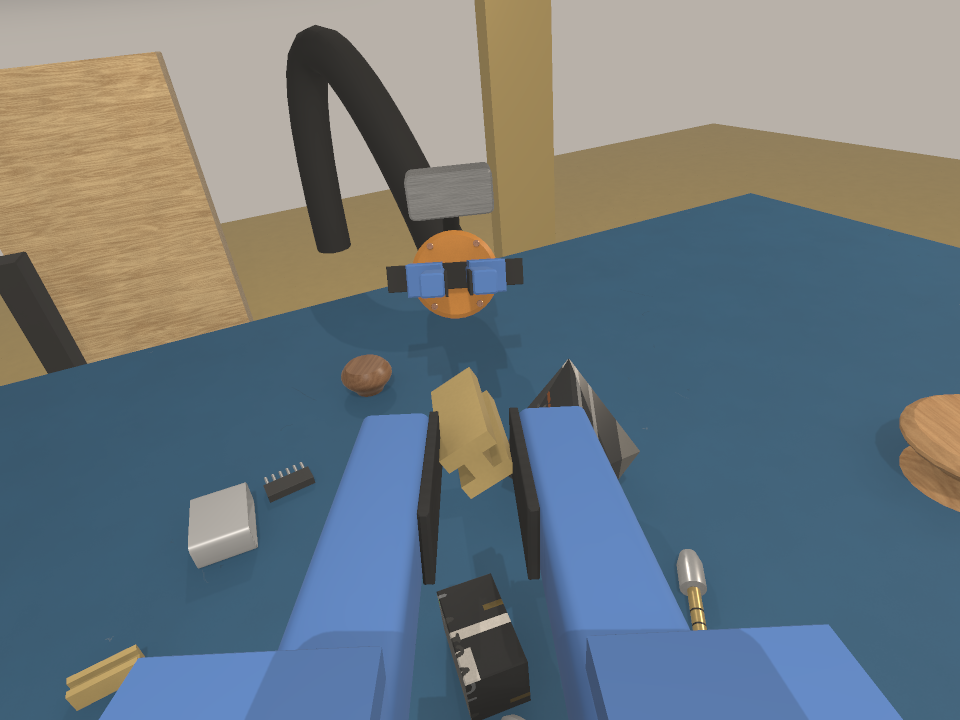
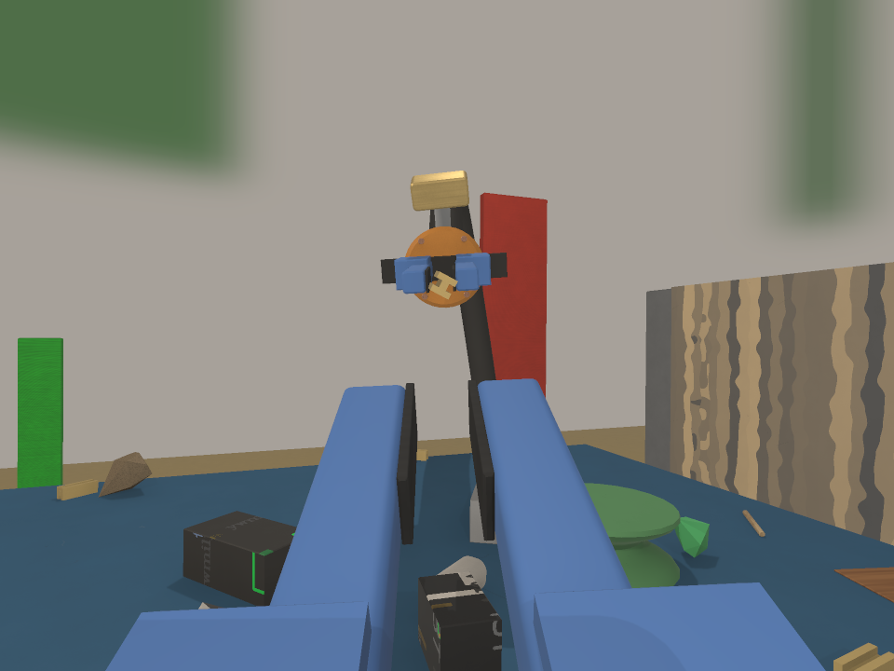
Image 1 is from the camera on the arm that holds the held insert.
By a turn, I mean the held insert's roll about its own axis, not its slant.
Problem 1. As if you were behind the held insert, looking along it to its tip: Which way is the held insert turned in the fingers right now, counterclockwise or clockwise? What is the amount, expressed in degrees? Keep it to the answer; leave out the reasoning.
counterclockwise, 31°
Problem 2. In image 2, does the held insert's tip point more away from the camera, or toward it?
toward
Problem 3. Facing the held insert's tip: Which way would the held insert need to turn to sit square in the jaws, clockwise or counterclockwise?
counterclockwise
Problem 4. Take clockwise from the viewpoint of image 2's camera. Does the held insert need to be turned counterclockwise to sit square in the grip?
yes
